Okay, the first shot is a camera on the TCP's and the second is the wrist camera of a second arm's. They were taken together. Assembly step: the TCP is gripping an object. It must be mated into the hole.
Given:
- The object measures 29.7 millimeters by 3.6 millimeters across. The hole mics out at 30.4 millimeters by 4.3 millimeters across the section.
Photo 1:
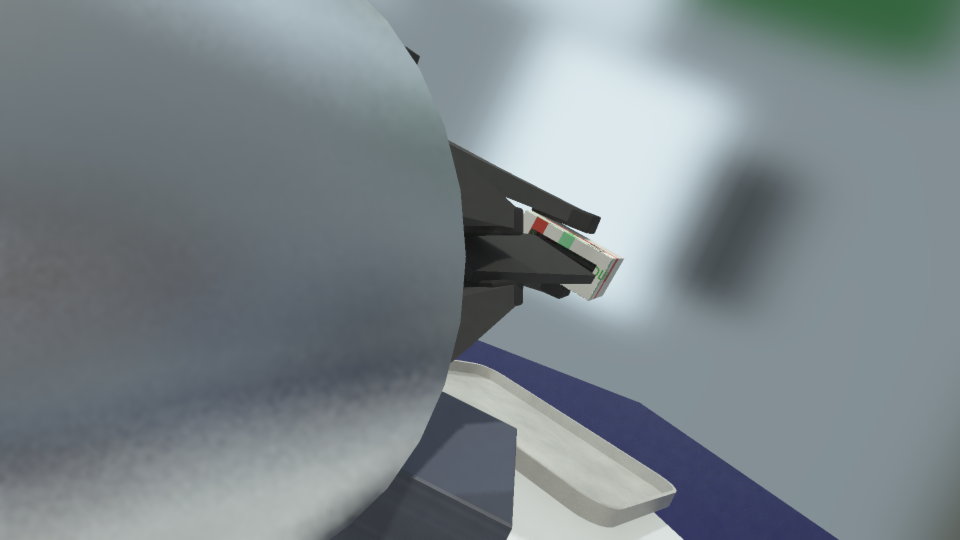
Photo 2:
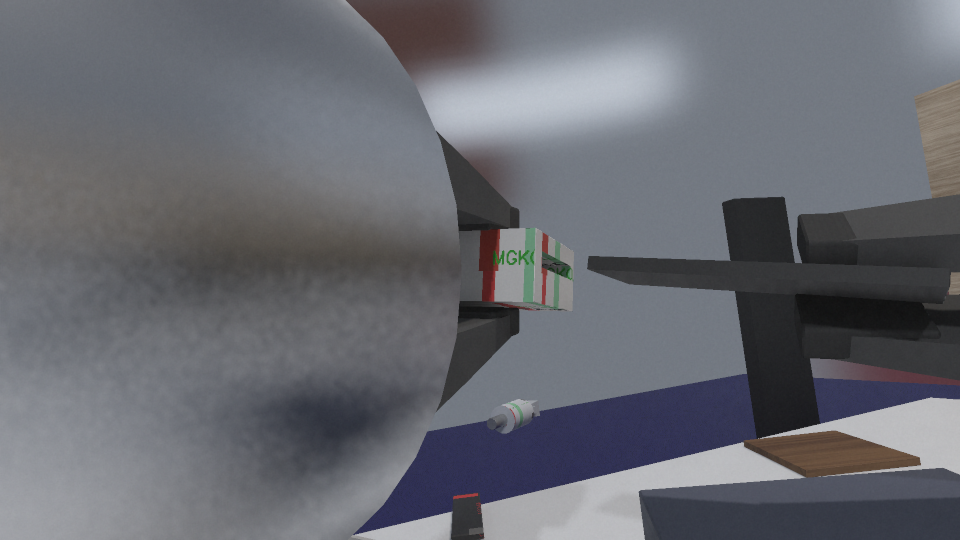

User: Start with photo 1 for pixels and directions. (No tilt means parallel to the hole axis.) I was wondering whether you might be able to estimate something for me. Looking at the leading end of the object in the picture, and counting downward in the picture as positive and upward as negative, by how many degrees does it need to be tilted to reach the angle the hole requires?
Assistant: -2°
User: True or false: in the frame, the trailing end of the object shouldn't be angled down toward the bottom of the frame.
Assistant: False
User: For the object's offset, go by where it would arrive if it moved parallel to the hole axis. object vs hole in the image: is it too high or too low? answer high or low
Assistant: low
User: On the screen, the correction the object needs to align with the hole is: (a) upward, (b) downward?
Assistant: (a) upward
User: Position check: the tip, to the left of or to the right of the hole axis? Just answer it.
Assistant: Right
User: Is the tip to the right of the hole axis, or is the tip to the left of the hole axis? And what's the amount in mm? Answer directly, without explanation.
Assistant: Right, 4 mm
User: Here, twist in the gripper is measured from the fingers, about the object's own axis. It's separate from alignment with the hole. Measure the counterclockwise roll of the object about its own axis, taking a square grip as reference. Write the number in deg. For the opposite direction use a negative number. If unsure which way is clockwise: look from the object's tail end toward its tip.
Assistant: -31
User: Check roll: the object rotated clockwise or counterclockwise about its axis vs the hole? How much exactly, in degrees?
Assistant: Clockwise, 2 degrees
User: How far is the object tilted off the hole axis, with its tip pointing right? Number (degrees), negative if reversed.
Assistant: 13
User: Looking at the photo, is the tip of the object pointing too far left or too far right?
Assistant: It's pointing too far right.
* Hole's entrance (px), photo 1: (561, 250)
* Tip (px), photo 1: (562, 258)
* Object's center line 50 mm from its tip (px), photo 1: (488, 252)
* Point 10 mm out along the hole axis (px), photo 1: (554, 250)
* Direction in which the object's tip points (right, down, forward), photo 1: [0.57, 0.02, 0.82]
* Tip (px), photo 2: (609, 271)
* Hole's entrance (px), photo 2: (557, 266)
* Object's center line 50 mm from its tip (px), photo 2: (808, 281)
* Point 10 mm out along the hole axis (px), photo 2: (592, 266)
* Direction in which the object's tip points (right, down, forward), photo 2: [-0.81, -0.05, 0.59]
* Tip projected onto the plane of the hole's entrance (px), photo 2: (561, 271)
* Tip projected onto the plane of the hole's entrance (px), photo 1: (570, 258)
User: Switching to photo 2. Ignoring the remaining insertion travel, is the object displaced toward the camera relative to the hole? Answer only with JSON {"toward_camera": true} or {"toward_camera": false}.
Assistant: {"toward_camera": false}
